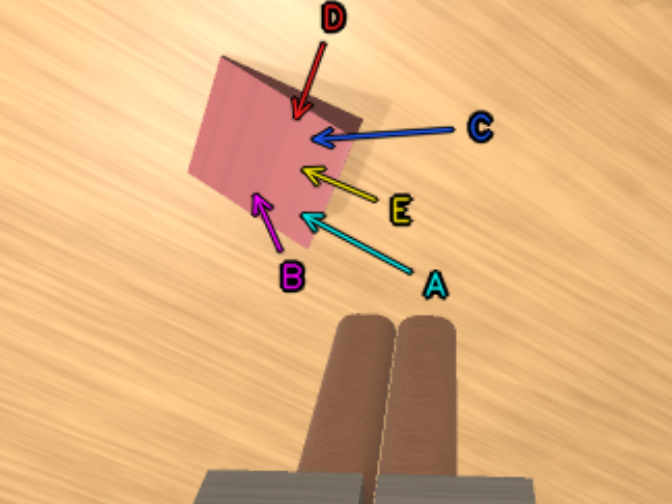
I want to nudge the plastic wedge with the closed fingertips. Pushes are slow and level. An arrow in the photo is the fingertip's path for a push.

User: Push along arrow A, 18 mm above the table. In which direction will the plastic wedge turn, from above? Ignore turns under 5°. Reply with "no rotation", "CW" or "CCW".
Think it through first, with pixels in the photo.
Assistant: The push goes from [410, 271] to [304, 215].
In the photo, it goes mostly left.
The center of mass is at [287, 159]. Projected to the push's height, it's at [282, 167].
The push's line passes below the center of mass.
Pushing left, below the center of mass, turns it clockwise.
Answer: CW
